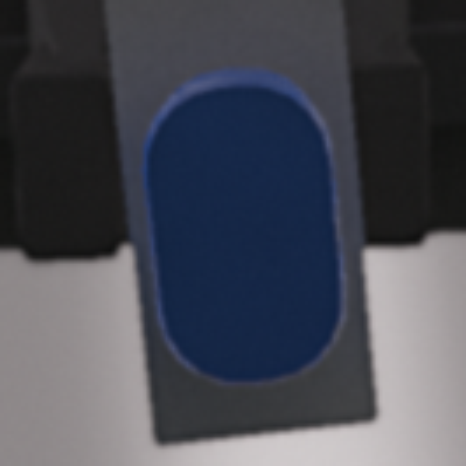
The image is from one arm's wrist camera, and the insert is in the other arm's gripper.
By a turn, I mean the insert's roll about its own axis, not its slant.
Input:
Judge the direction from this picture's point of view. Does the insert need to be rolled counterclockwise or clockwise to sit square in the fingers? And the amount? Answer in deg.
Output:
3.8 degrees clockwise
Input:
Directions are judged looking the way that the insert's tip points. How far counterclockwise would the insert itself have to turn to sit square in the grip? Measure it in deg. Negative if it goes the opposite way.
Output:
3.8
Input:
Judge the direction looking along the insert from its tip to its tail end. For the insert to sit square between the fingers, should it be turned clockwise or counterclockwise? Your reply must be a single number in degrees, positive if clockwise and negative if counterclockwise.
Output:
3.8
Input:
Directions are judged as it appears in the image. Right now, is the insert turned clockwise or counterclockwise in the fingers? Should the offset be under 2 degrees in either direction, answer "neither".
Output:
counterclockwise
